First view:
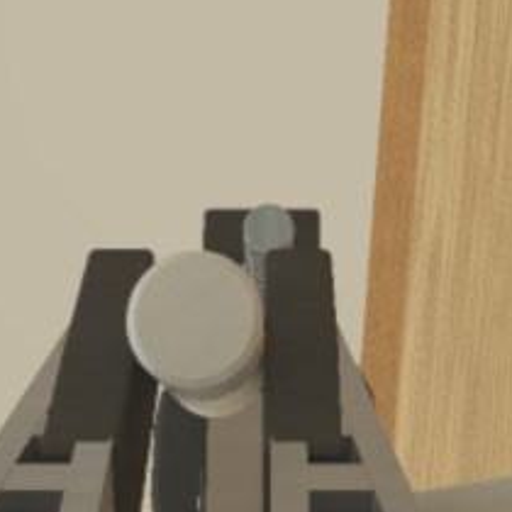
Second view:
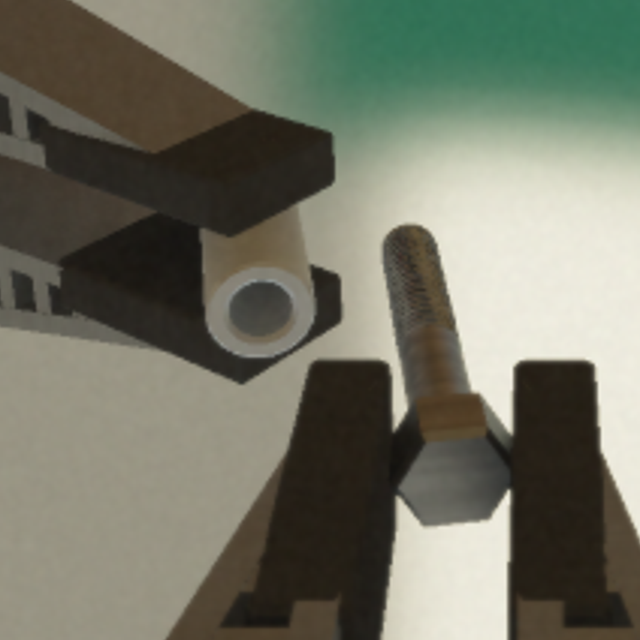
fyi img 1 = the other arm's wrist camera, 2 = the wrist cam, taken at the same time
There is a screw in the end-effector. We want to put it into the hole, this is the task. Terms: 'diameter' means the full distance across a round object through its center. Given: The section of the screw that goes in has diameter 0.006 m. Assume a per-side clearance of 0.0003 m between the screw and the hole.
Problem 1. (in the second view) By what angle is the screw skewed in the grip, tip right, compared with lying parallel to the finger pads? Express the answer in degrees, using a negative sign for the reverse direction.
-9.9

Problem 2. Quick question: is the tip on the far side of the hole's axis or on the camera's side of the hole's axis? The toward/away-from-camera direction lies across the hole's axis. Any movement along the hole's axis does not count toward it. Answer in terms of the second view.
Camera's side

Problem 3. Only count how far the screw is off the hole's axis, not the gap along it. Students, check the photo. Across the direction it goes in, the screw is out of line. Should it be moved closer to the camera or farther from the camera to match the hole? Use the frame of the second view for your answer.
Farther

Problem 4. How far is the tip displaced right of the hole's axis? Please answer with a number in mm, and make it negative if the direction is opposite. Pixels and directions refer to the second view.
16.3

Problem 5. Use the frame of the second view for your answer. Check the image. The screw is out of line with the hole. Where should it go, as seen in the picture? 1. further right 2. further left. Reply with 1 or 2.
2

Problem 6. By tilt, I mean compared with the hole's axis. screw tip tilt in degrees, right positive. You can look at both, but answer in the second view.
2.9

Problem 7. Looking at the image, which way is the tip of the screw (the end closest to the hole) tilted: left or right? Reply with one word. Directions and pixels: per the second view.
right
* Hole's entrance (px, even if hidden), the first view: [216, 364]
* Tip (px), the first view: [268, 227]
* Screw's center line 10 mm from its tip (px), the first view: [268, 247]
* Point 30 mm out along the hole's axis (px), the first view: [226, 386]
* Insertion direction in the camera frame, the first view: [0.00, -0.36, -0.93]
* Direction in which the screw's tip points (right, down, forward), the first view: [0.01, -0.40, -0.92]
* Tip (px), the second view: [408, 247]
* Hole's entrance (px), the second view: [261, 311]
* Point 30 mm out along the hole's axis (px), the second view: [280, 483]
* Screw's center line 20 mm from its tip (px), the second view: [429, 349]
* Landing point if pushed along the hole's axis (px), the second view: [408, 246]
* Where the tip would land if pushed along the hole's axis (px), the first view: [268, 226]
